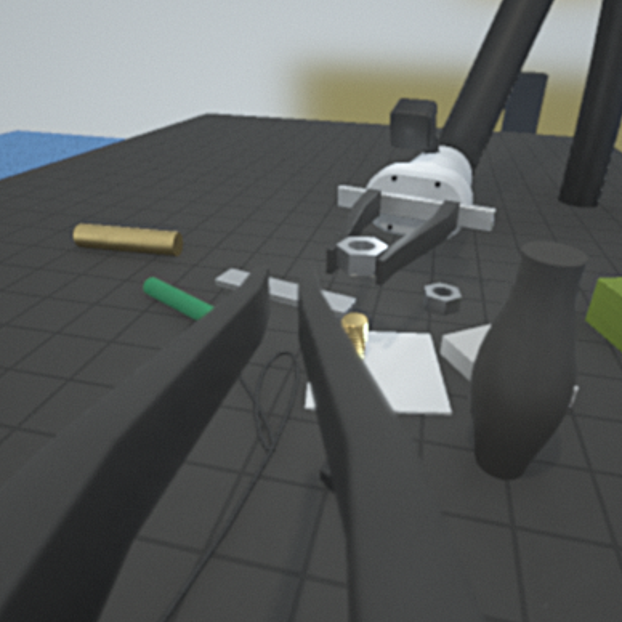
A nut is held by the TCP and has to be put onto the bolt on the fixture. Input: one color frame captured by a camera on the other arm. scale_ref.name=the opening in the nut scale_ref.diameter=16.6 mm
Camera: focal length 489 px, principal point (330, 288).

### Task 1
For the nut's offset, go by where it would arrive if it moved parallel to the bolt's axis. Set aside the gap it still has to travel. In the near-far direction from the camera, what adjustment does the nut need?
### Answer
Move it nearer the camera.
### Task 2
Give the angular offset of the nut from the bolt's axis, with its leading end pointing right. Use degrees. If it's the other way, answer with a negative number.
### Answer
0.0
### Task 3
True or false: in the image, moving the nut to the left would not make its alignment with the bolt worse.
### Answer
True
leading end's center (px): (360, 266)
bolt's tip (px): (354, 319)
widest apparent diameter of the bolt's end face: 23 px
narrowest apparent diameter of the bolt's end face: 12 px
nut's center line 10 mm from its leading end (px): (361, 251)
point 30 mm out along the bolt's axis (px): (357, 276)
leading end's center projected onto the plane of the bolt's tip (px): (357, 315)
